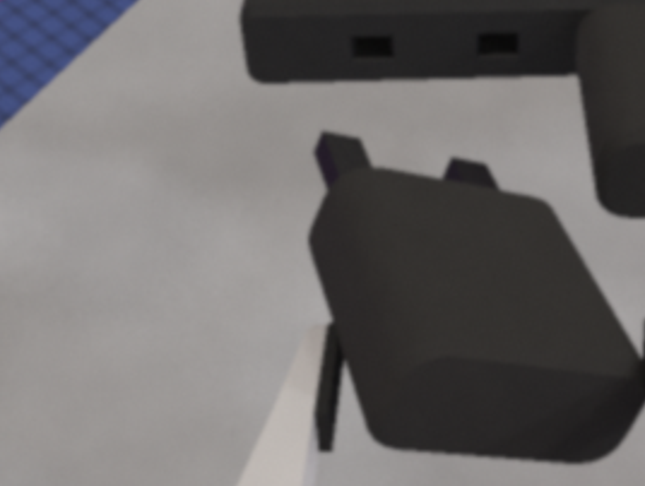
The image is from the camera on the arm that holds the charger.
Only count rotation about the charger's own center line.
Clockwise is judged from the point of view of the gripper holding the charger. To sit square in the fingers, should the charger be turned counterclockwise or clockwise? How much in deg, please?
25° counterclockwise
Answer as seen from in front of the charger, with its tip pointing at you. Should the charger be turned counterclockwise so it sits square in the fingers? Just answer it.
No
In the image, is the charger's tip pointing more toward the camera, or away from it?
Away
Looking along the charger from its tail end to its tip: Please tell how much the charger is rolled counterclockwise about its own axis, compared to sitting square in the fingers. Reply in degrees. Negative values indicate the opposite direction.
-25
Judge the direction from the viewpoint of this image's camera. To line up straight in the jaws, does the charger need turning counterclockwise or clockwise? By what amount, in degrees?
25° counterclockwise
